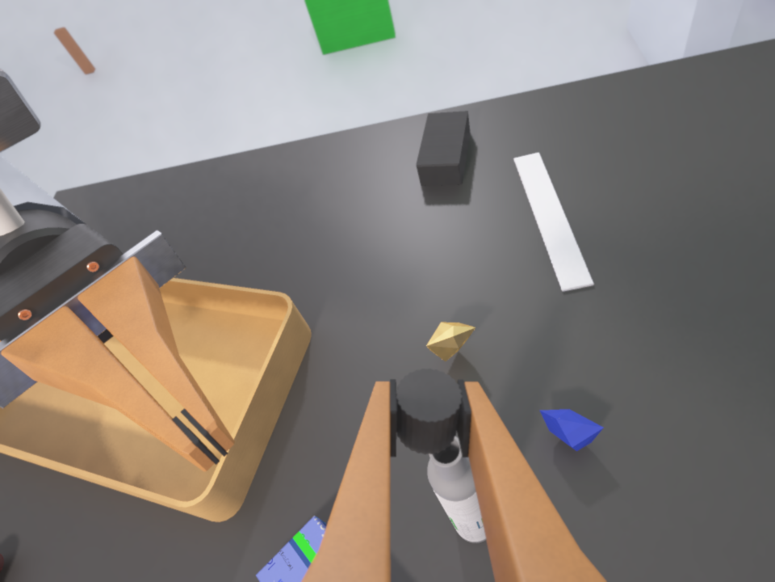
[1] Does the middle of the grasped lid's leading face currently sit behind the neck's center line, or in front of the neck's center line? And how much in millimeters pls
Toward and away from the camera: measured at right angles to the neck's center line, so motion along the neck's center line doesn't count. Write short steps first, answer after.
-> Bottom at (425, 427), neck at (445, 449)
Gap along the axis ≈ 17.1 mm
Pushed straight on, it lands at (434, 446)
Its miss has a component of 7.4 px away from the viewer
Scale that way ≈ 3.14 px/mm
Offset = 7.4 / 3.14 = 2.4 mm
Answer: Behind, 2.4 mm
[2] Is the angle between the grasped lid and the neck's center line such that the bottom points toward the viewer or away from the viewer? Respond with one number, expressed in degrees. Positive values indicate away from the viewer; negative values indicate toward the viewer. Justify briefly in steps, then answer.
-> Bottom at (425, 427)
10 mm back along its center line: (427, 406)
If it were straight, that would be at (420, 414)
The difference has a component of 4.7 px away from the viewer
At about 3.41 px/mm, that's 4.7 / 3.41 = 1.4 mm
Its top leans asin(1.4 / 10) = 8° that way, so its bottom points toward the viewer
Answer: -8
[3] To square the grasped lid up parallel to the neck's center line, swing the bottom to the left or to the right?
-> Right
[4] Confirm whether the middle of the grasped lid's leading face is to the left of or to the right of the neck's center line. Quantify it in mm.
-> Left, 2.8 mm
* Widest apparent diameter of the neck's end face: 35 px
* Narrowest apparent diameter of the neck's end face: 34 px
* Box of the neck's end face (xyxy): [428, 432, 462, 466]
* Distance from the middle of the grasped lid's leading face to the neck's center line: 3.6 mm
